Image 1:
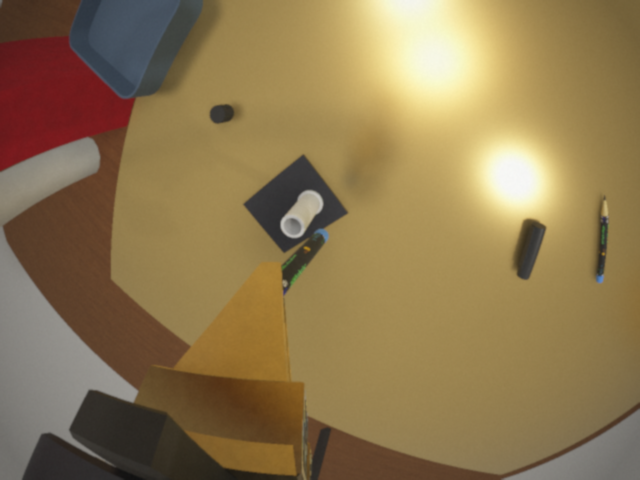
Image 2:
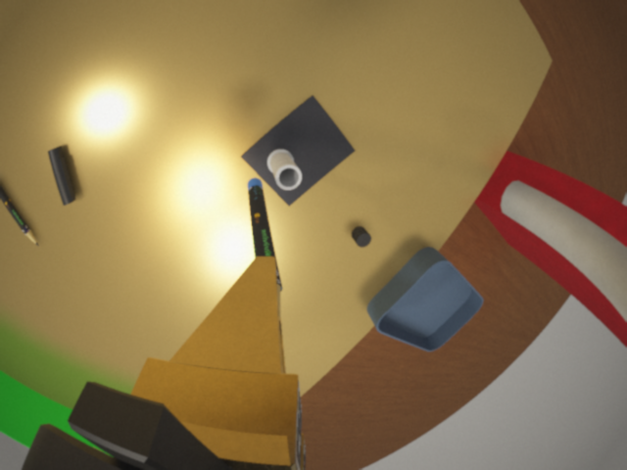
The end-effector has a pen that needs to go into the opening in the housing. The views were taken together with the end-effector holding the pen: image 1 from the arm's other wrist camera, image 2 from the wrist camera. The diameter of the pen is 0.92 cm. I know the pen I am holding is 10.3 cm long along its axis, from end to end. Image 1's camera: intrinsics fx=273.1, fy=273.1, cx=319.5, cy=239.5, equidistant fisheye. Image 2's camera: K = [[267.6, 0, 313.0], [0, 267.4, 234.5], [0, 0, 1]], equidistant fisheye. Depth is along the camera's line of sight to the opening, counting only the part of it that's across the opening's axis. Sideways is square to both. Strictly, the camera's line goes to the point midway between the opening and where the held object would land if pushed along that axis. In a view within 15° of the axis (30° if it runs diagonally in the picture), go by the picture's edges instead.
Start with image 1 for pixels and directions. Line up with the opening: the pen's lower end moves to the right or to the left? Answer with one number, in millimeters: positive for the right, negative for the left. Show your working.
Leading end at (322, 235), opening at (292, 226)
Gap along the axis ≈ 7.2 mm
Pushed straight in, it lands at (324, 230)
Its miss has a component of 29.3 px to the right
Scale that way ≈ 1.48 px/mm
Offset = 29.3 / 1.48 = 19.8 mm
Final answer: -19.8
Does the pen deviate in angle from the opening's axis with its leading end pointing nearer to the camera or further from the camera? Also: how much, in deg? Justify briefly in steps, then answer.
If it were straight, the pen would be seen about 30° from end-on
It's seen about 21° from end-on
Its back end leans 30 - 21 = 9° nearer to the camera, so its leading end points further from the camera
Final answer: further, 9 deg
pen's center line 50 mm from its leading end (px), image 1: (297, 262)
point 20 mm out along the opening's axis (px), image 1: (282, 240)
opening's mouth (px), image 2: (288, 177)
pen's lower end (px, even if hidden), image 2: (254, 183)
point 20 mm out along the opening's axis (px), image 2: (294, 187)
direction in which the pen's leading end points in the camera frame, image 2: [-0.24, -0.64, 0.73]
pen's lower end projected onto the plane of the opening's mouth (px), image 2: (254, 180)
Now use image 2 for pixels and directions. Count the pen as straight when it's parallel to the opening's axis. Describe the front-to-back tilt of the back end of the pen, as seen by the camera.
Leaning away from the camera
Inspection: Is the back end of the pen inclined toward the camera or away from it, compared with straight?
The back end is inclined 12° away from the camera.
